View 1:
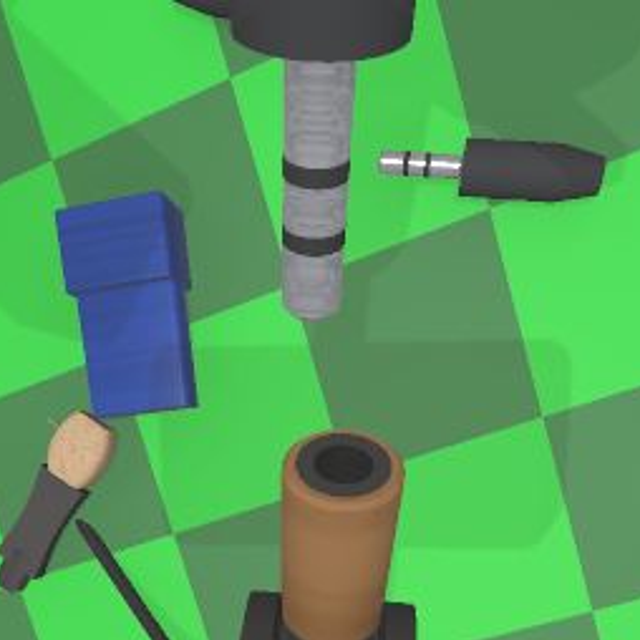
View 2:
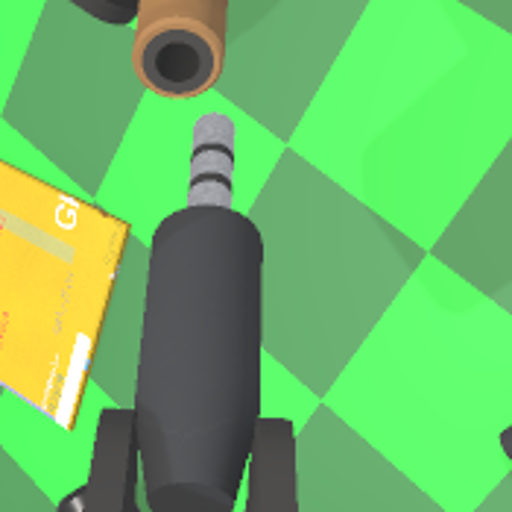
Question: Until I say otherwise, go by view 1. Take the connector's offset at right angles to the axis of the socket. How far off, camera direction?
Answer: 2.6 mm too far from the camera.

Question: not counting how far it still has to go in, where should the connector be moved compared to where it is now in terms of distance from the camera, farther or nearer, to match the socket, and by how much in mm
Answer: nearer, 2.6 mm

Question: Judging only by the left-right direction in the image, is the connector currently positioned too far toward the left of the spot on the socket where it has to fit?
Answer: Yes

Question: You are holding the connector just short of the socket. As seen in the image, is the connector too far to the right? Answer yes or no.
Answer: No
